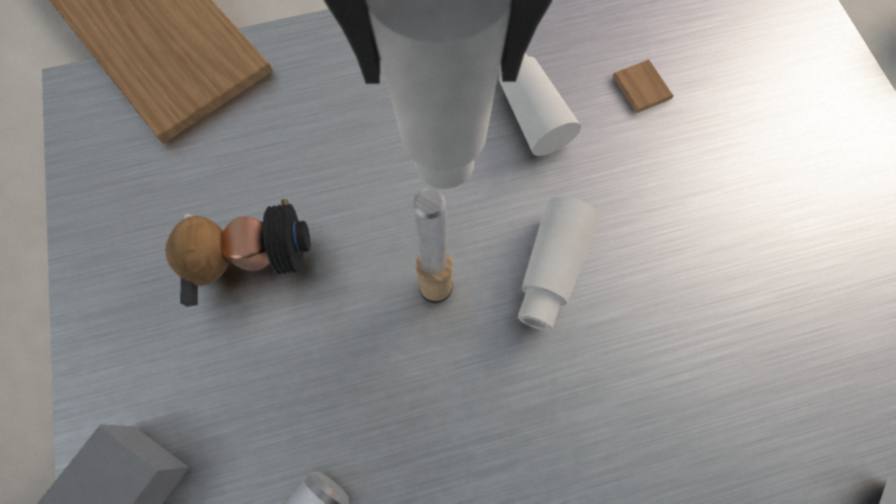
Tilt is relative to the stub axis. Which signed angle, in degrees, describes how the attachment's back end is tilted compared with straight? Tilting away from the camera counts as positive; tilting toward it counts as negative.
+5°
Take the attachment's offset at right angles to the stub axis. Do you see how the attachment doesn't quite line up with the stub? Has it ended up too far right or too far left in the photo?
It's ended up too far right.
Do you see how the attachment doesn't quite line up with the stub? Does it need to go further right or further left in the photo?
It needs to go further left.
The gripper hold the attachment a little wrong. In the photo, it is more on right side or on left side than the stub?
Right side
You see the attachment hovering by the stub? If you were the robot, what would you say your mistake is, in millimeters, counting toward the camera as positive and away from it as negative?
-2 mm
